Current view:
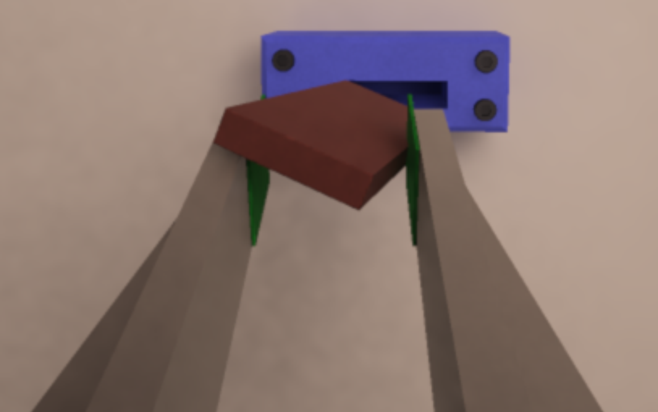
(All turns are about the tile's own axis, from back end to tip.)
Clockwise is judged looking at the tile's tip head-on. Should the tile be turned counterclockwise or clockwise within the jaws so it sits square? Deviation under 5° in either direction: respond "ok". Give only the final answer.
Clockwise
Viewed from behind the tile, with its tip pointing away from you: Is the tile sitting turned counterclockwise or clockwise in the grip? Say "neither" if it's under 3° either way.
Clockwise
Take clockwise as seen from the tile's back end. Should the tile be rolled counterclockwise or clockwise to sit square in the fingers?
Counterclockwise
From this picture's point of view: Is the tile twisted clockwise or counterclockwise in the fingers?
Clockwise
